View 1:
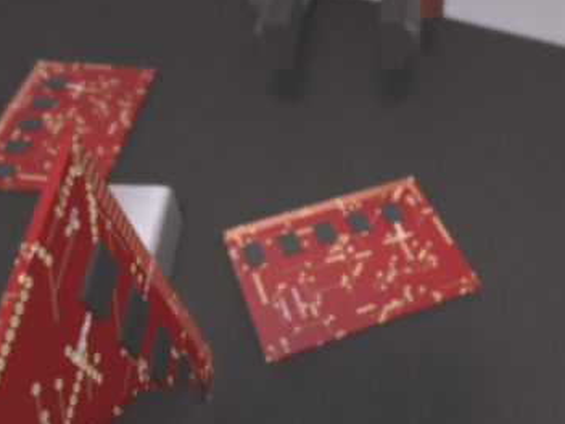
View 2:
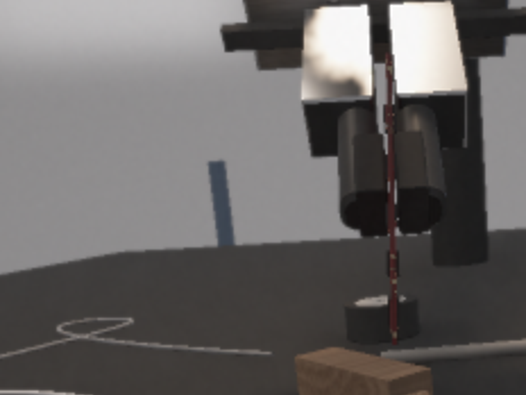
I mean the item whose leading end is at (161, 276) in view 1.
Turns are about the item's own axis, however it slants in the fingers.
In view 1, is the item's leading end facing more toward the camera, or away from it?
away
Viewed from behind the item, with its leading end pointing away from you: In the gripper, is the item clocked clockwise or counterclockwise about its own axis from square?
counterclockwise
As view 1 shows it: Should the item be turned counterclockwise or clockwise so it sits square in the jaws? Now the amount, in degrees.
3.1° clockwise
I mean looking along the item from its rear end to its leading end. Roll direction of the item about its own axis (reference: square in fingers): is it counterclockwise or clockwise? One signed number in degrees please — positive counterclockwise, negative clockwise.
3.1
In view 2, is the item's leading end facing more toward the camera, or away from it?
toward
